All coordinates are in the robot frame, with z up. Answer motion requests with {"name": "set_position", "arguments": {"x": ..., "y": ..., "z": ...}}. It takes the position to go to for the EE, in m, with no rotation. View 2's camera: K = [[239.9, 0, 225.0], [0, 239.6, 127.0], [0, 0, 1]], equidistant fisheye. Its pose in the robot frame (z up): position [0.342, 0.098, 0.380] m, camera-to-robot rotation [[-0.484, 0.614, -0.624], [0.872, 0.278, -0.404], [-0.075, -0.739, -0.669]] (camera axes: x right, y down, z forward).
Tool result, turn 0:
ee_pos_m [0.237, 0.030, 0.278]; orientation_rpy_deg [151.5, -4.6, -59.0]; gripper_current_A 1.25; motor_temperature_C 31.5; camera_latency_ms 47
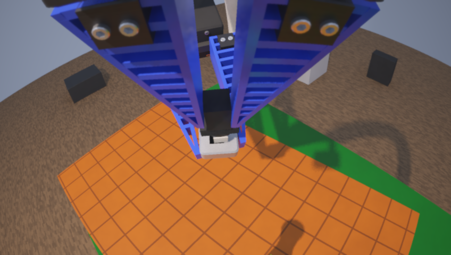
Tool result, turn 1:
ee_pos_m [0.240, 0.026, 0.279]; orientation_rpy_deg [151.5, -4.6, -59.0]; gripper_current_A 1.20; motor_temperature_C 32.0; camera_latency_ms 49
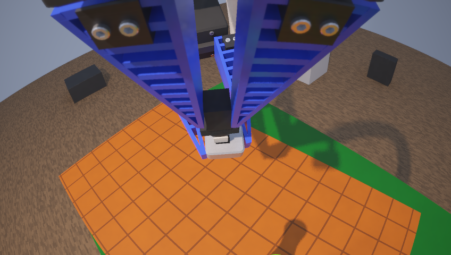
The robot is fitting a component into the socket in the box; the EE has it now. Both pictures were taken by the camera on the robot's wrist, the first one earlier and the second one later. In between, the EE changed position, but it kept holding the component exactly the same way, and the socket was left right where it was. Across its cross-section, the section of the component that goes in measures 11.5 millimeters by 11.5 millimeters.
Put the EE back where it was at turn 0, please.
{"name": "set_position", "arguments": {"x": 0.237, "y": 0.030, "z": 0.278}}
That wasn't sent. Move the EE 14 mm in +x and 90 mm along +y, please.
{"name": "set_position", "arguments": {"x": 0.254, "y": 0.116, "z": 0.279}}
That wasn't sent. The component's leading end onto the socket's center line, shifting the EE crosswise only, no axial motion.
{"name": "set_position", "arguments": {"x": 0.239, "y": 0.027, "z": 0.279}}
